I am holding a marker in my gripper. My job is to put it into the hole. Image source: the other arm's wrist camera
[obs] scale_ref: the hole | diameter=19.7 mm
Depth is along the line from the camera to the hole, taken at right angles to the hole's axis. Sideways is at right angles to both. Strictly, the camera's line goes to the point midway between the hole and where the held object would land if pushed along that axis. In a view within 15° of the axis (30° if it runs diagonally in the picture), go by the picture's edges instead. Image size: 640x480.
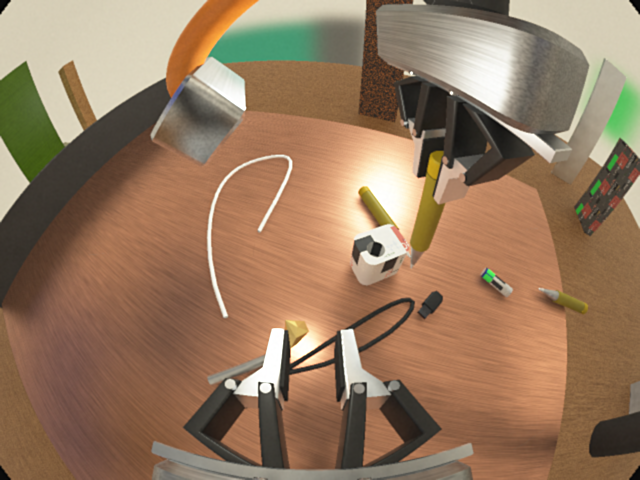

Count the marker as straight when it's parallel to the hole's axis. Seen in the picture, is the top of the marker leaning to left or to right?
left
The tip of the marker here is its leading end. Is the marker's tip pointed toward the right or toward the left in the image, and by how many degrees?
Toward the right, 6°
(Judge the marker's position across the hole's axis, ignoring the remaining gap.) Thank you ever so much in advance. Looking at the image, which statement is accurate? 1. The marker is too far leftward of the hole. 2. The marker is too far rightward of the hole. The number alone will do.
2
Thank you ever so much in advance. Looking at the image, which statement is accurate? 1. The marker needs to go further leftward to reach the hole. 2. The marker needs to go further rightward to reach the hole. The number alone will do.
1
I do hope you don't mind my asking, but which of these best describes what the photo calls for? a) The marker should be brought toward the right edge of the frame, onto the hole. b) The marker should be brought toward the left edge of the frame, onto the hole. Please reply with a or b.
b
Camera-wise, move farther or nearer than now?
Farther
